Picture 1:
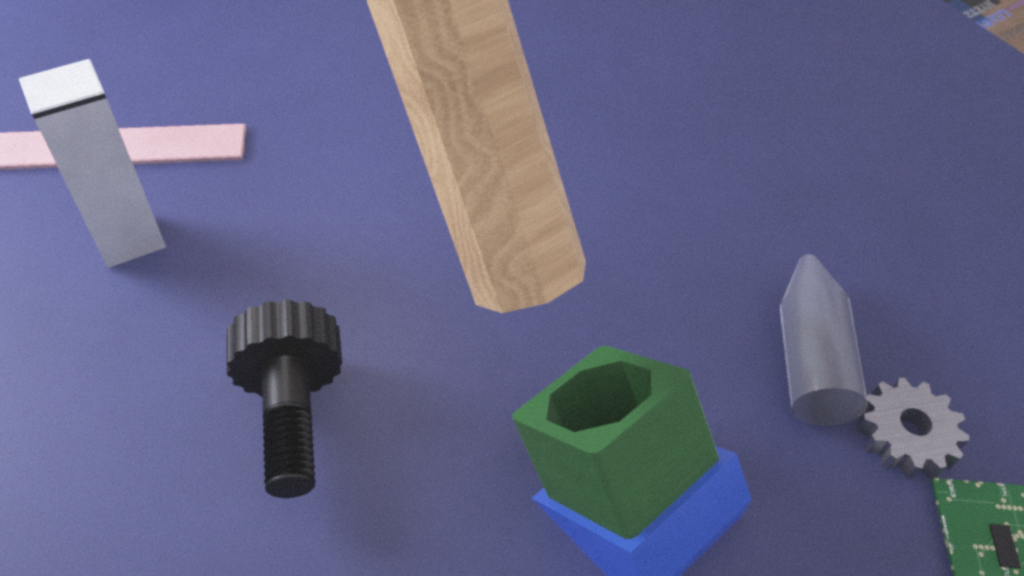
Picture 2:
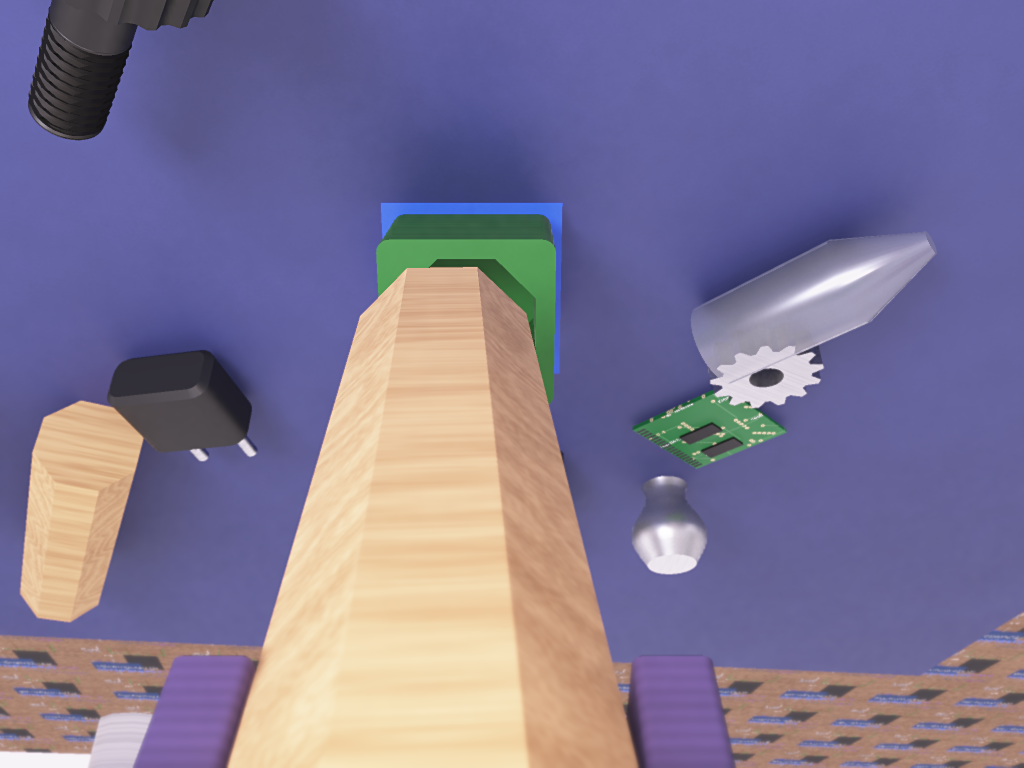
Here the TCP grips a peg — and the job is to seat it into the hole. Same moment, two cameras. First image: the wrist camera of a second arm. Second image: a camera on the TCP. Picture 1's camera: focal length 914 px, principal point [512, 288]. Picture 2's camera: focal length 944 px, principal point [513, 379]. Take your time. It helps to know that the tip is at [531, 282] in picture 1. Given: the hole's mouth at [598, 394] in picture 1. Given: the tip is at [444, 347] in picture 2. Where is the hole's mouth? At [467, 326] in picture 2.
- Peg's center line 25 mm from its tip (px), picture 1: [506, 206]
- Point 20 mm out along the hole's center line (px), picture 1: [577, 341]
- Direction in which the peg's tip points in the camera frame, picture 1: [0.30, 0.87, 0.39]
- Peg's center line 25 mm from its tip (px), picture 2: [443, 394]
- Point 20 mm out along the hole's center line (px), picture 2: [463, 352]
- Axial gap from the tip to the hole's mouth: 41.2 mm
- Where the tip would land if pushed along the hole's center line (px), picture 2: [456, 293]
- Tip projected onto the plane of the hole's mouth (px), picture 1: [576, 393]
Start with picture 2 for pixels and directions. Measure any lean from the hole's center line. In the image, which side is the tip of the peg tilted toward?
Left
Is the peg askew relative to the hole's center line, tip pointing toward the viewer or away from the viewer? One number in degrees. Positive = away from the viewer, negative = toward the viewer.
-0.5
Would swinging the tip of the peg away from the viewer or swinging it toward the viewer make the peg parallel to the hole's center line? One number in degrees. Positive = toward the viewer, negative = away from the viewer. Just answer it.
-0.5
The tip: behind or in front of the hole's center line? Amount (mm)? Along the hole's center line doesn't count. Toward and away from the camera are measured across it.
7.6 mm in front
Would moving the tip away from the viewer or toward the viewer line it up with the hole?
Away
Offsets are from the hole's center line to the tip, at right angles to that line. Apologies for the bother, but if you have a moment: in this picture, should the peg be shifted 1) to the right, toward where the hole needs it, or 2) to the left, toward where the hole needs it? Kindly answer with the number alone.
1
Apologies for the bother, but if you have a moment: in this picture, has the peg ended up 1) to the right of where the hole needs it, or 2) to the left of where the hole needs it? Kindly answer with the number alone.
2
